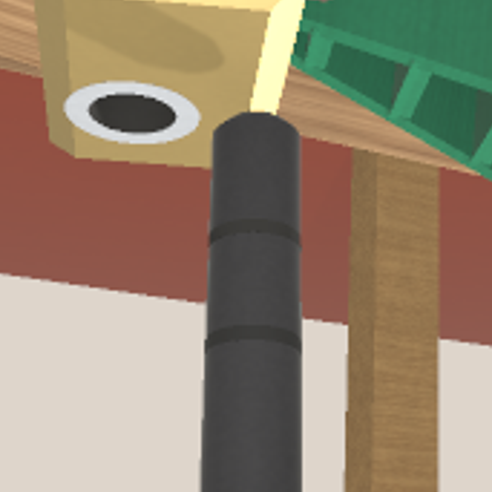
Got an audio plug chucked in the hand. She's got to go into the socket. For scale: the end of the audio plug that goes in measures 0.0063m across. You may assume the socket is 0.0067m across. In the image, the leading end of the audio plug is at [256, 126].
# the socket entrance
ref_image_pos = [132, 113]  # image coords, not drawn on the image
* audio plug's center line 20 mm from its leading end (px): [252, 394]
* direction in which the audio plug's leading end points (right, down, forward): [0.00, -0.87, 0.49]
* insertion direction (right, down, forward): [0.03, -0.90, 0.43]
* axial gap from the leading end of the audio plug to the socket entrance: 3 mm
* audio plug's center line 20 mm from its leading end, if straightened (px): [244, 400]
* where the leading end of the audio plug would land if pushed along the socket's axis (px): [258, 91]
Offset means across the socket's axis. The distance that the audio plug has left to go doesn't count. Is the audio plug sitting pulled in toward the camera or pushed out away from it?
Pulled in toward the camera, 5 mm.
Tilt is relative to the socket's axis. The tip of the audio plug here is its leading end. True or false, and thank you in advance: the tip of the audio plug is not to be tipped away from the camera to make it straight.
True
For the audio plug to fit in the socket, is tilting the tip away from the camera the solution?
No
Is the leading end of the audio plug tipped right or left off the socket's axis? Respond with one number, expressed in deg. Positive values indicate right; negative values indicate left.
-1
